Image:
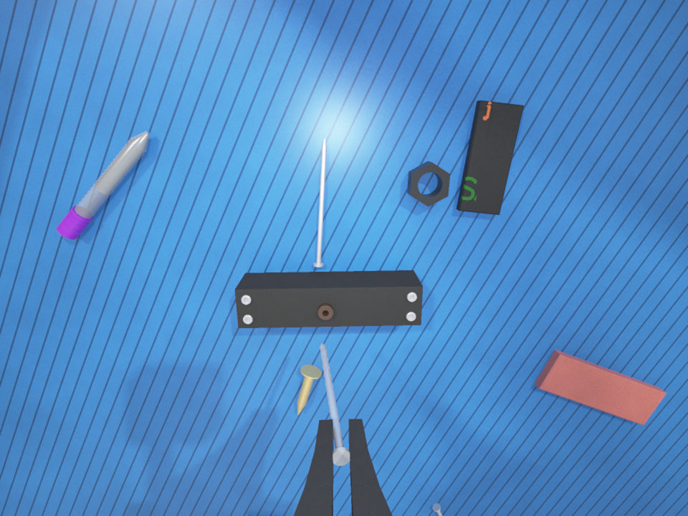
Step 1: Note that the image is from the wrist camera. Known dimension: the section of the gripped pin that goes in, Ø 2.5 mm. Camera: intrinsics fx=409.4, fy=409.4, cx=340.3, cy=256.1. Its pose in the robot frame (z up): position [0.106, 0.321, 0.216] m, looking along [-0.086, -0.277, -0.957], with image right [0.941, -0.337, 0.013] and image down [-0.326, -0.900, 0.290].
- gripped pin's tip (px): (322, 343)
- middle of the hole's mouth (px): (325, 313)
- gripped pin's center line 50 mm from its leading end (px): (334, 418)
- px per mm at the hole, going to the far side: 1.8
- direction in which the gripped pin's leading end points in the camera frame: [-0.12, -0.28, 0.95]
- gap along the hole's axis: 26.8 mm
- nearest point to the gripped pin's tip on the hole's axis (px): (324, 339)
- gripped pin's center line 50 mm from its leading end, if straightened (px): (317, 419)
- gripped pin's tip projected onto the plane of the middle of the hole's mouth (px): (323, 316)

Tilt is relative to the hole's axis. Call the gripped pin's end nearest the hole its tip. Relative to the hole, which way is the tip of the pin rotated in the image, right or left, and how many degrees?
Left, 6 degrees

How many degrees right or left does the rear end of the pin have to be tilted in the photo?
6° left.

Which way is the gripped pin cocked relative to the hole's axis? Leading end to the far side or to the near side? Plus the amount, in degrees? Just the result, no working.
far side, 1°

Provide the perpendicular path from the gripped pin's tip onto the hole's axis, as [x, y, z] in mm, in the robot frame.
[1.4, 1.4, 0.0]

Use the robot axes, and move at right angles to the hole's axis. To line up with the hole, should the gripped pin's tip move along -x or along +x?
+x

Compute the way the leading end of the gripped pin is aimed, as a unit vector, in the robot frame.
[-0.11, 0.03, -0.99]

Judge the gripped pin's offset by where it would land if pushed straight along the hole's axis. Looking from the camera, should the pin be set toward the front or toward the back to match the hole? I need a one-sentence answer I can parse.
It should be set toward the front.

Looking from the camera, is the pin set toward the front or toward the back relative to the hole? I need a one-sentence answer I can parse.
It is set toward the back.

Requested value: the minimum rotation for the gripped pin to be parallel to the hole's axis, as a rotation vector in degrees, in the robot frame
[-2, -6, 0]
